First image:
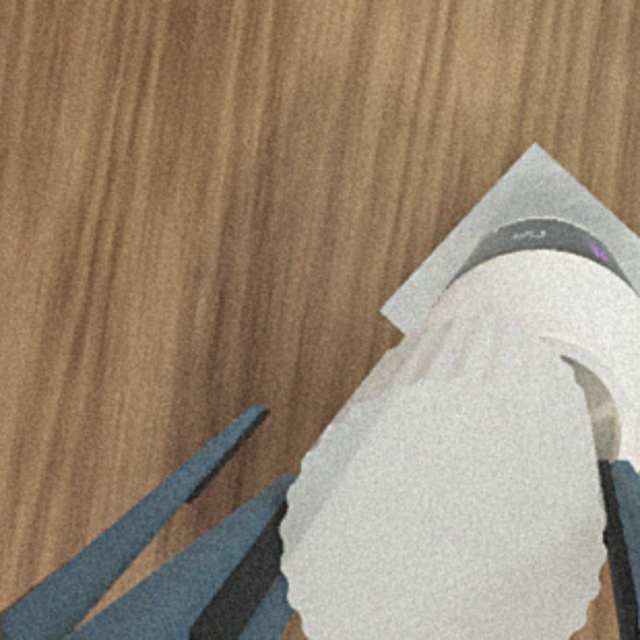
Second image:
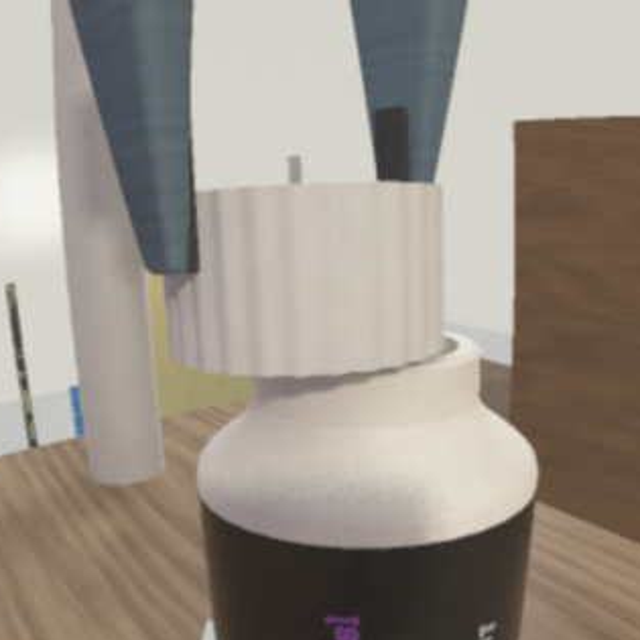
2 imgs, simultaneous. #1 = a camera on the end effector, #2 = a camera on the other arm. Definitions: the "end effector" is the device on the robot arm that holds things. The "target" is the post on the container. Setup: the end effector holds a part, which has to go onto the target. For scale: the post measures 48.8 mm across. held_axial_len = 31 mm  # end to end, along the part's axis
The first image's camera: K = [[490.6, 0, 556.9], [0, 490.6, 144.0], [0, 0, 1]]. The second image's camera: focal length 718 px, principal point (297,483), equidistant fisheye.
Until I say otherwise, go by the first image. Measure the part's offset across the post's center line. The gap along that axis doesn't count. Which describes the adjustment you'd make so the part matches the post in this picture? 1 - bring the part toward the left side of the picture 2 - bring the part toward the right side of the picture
2
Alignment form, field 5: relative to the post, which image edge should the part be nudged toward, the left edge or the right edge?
Right edge
